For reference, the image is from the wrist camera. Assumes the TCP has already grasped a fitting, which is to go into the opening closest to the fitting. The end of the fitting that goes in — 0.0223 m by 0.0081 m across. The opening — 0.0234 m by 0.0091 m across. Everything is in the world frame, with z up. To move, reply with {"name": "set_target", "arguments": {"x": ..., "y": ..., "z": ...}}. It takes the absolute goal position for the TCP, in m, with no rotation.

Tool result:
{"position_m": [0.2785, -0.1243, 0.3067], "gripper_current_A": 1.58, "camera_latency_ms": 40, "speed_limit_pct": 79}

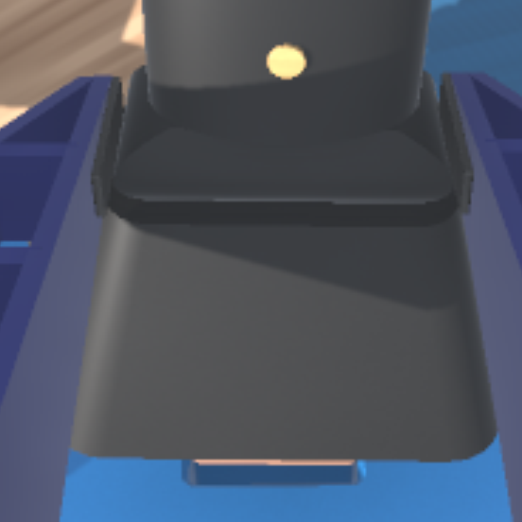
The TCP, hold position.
{"name": "set_target", "arguments": {"x": 0.2785, "y": -0.1243, "z": 0.3067}}
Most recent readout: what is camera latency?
40 ms
